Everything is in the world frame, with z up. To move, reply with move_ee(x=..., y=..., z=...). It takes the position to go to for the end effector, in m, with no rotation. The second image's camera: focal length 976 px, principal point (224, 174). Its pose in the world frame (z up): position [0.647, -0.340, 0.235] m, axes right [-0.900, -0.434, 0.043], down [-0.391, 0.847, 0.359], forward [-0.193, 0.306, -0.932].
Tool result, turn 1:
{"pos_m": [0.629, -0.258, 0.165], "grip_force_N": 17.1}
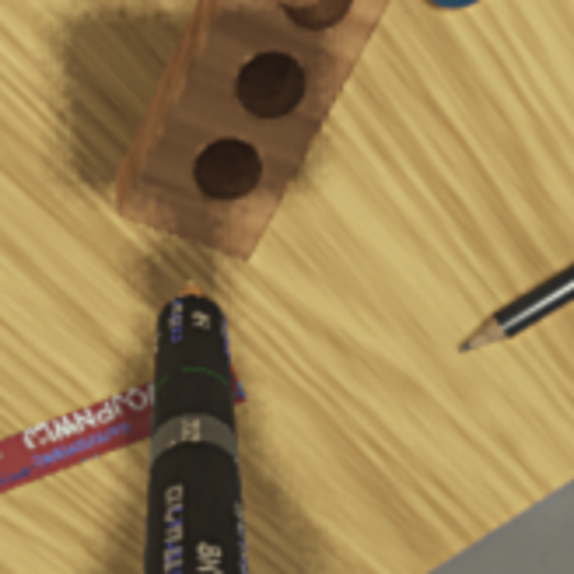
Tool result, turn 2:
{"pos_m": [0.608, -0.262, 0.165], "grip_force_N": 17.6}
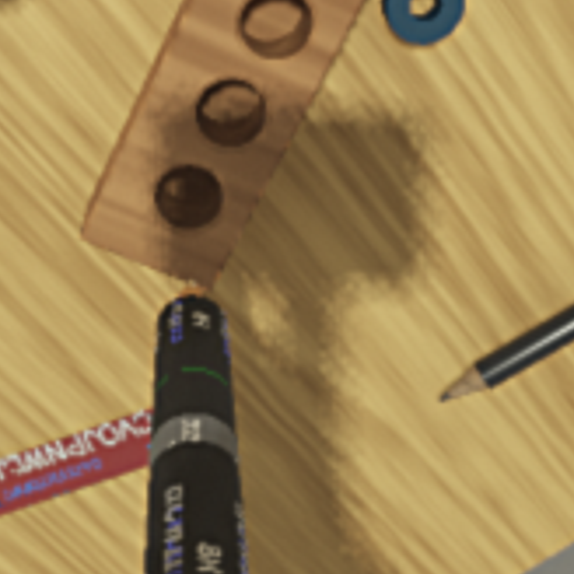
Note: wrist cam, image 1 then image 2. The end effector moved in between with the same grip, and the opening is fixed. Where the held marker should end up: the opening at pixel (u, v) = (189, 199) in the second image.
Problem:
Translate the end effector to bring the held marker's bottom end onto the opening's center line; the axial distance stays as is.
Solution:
move_ee(x=0.608, y=-0.262, z=0.165)

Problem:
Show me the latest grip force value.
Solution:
17.6 N

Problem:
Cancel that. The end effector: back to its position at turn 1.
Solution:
move_ee(x=0.629, y=-0.258, z=0.165)

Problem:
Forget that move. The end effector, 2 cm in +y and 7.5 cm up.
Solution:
move_ee(x=0.608, y=-0.242, z=0.240)
